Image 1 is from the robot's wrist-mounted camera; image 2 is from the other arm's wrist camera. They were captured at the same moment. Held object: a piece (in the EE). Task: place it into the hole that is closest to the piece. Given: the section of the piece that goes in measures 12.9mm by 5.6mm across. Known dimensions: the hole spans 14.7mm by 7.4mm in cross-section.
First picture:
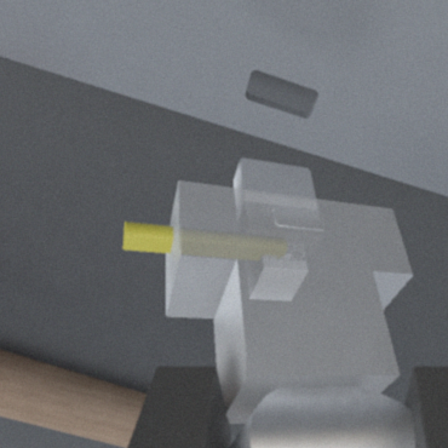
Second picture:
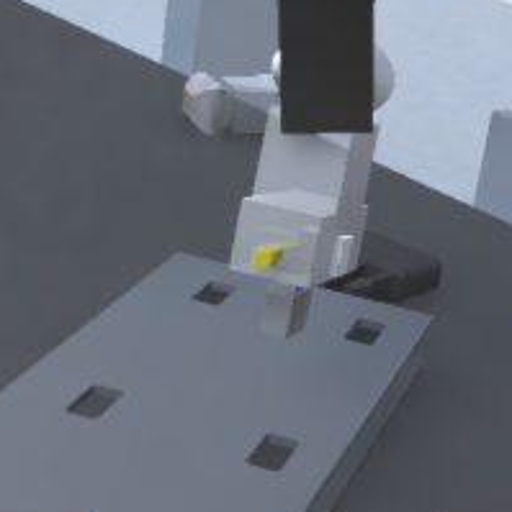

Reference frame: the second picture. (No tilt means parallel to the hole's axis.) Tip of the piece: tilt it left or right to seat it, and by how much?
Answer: Right by 3°

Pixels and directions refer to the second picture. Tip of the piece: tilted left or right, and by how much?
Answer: Left by 3°

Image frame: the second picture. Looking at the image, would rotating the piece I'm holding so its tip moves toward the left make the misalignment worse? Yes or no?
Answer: Yes

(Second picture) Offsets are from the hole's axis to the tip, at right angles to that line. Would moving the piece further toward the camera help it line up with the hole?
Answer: Yes

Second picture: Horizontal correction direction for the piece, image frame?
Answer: right

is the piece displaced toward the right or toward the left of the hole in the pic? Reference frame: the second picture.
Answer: toward the left

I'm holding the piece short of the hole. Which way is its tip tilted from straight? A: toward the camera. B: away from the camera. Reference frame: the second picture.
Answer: A
